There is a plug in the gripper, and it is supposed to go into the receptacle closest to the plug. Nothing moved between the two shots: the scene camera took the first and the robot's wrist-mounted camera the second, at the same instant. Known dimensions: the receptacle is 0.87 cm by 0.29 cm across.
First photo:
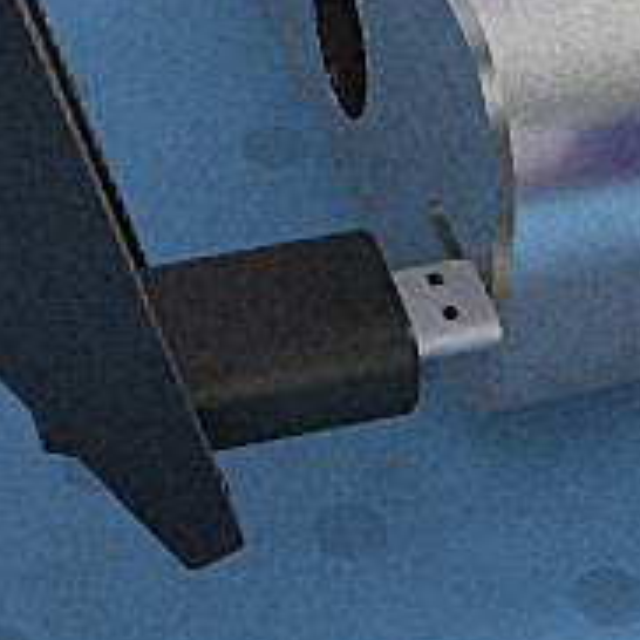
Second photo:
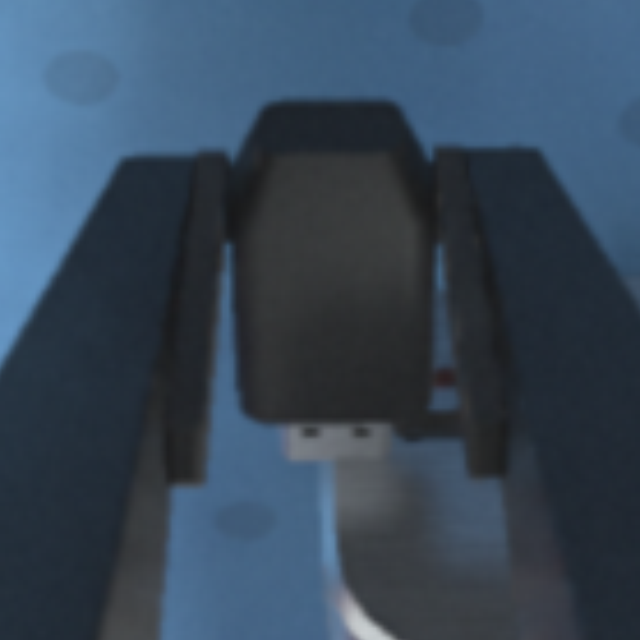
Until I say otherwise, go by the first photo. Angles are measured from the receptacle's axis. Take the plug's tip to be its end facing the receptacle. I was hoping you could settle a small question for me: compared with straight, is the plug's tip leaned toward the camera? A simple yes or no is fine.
Yes
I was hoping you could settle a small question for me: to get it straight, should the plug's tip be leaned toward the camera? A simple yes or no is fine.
No
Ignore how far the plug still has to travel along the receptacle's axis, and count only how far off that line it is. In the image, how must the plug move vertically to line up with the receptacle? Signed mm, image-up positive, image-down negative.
+4.5 mm
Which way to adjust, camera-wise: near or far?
Far.
